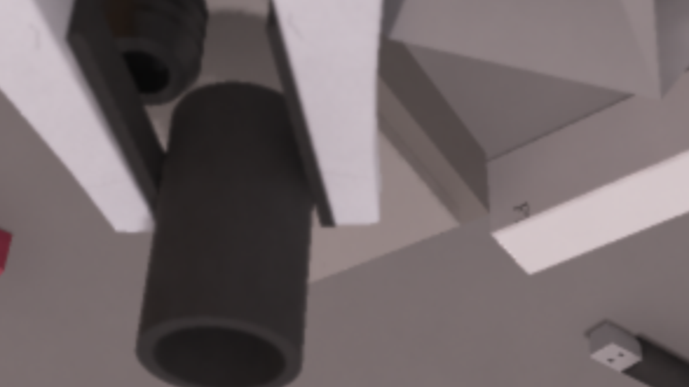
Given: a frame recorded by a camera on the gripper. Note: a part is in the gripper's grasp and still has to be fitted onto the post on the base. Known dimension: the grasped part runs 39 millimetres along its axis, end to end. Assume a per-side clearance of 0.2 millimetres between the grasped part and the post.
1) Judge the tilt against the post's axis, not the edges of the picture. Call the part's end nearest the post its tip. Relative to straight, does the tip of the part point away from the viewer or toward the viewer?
toward
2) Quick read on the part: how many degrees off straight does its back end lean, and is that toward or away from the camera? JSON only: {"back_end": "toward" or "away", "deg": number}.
{"back_end": "away", "deg": 4}
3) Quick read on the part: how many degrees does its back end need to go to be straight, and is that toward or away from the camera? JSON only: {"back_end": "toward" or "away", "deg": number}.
{"back_end": "toward", "deg": 4}
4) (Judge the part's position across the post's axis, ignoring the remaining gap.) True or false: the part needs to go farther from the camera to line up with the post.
False
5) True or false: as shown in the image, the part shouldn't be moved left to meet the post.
False
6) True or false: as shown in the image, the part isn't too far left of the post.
True
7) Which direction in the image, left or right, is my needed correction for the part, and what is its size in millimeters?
Left, 16.0 mm
